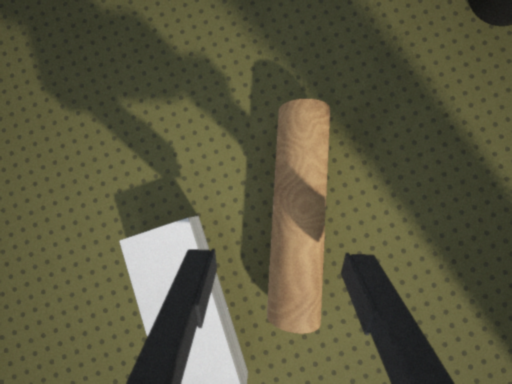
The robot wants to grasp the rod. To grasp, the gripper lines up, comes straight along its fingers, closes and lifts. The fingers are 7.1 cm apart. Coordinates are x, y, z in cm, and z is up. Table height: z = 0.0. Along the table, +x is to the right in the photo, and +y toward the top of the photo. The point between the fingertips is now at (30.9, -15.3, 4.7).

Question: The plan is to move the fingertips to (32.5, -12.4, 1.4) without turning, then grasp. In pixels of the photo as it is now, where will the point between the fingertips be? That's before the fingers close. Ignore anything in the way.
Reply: (297, 208)

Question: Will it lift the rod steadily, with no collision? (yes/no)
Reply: yes
